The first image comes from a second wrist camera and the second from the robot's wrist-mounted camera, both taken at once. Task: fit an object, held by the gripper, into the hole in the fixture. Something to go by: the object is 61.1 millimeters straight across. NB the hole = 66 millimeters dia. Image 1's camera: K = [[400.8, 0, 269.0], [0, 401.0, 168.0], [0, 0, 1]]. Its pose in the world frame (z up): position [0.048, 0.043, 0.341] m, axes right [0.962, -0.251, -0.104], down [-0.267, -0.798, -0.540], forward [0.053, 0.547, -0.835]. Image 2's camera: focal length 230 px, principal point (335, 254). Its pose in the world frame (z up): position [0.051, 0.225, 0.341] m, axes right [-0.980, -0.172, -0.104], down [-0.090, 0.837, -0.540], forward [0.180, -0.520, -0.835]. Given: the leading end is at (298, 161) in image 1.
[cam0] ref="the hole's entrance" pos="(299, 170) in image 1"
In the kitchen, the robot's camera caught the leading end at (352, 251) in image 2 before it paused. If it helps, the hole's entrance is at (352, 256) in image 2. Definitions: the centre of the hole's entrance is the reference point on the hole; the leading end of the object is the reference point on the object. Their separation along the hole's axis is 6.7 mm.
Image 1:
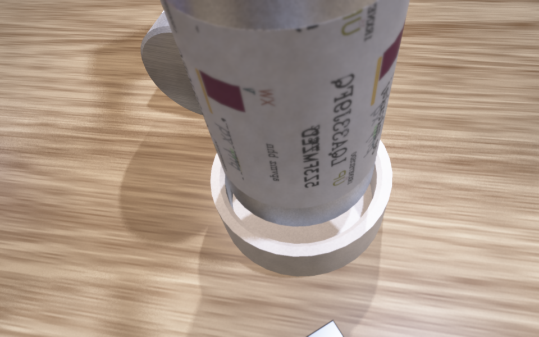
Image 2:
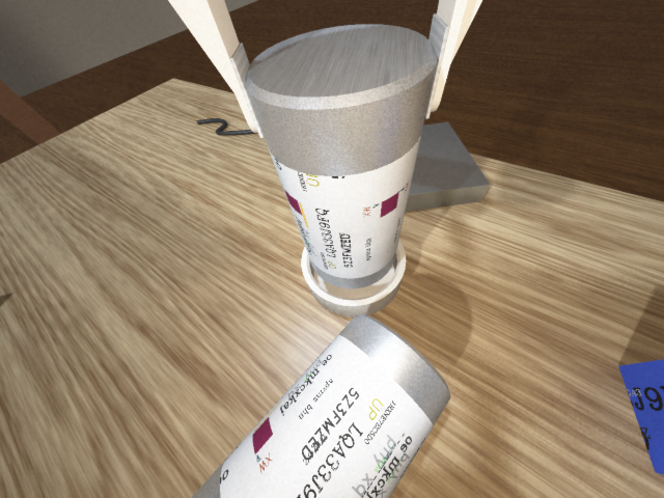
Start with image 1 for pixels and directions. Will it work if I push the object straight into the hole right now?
Yes. It's lined up and straight, so guide it straight in.
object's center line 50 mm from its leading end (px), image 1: (291, 73)
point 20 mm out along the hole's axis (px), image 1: (297, 142)
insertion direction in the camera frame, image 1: [0.10, 0.54, 0.84]
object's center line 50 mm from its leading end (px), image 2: (348, 200)
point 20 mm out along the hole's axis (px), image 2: (351, 240)
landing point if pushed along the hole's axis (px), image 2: (352, 256)
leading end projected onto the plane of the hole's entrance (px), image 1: (299, 170)
